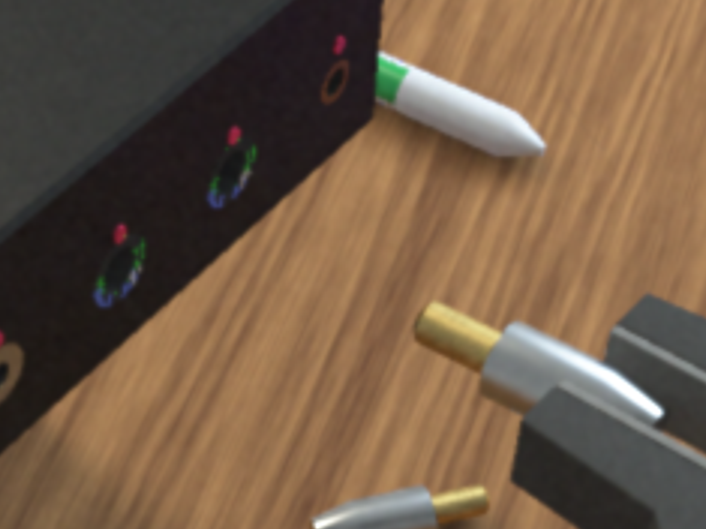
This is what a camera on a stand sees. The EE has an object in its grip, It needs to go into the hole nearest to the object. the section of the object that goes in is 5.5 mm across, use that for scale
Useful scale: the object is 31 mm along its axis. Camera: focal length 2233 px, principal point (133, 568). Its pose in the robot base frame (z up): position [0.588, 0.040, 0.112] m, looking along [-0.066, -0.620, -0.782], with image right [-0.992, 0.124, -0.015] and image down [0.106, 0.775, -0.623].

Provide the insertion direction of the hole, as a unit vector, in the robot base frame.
[0.70, -0.72, 0.00]
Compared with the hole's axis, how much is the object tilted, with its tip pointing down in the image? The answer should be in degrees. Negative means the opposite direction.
1
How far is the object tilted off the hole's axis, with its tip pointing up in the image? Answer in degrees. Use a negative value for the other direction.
-1
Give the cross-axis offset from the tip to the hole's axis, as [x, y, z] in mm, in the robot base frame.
[0.0, 0.0, 7.6]
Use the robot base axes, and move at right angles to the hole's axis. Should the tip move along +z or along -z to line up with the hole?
+z
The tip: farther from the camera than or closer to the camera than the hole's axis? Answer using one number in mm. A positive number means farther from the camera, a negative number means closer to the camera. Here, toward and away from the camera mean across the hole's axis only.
5.7
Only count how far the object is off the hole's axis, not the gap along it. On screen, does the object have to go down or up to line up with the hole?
Up
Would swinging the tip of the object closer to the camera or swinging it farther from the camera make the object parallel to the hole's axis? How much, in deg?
1° farther
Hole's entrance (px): (231, 172)
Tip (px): (421, 319)
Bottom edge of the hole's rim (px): (219, 195)
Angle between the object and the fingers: 3°
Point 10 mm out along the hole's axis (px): (297, 206)
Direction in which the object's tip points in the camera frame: [-0.80, -0.46, 0.38]
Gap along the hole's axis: 28.7 mm
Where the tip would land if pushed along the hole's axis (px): (230, 218)
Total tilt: 2°
